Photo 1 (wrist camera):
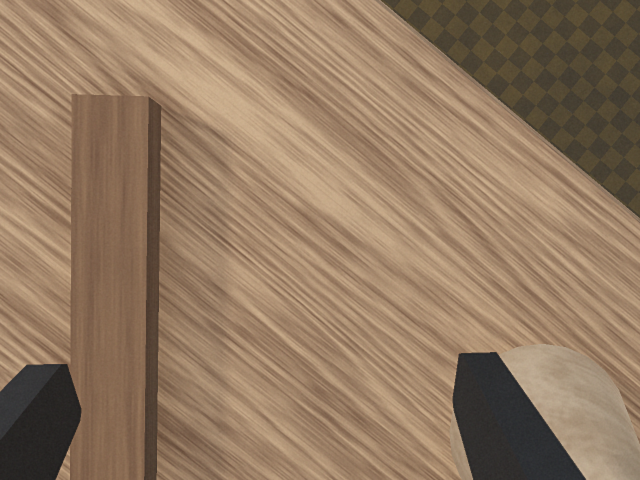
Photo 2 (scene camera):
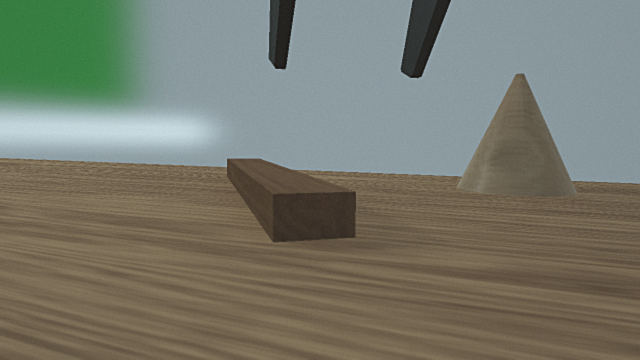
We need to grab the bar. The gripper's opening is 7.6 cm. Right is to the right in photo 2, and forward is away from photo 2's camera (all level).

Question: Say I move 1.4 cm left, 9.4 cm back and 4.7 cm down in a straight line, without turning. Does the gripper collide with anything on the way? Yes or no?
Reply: No
